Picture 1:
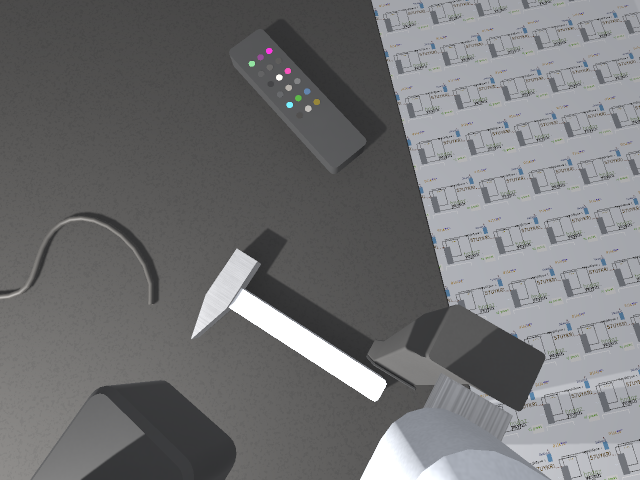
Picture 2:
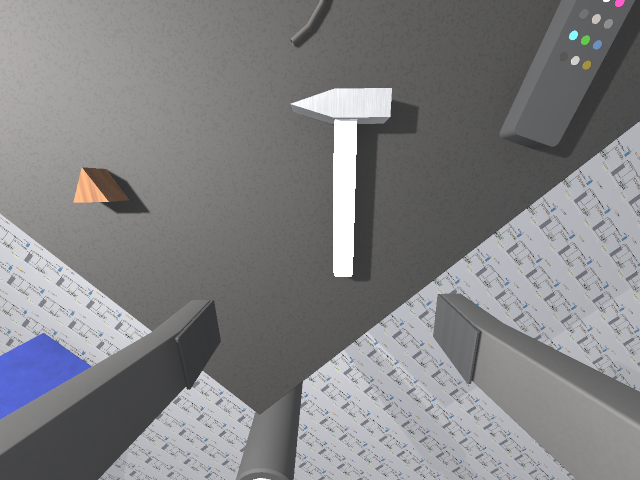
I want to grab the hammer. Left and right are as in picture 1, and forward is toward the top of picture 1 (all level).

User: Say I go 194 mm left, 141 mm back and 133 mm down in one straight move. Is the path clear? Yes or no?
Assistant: Yes
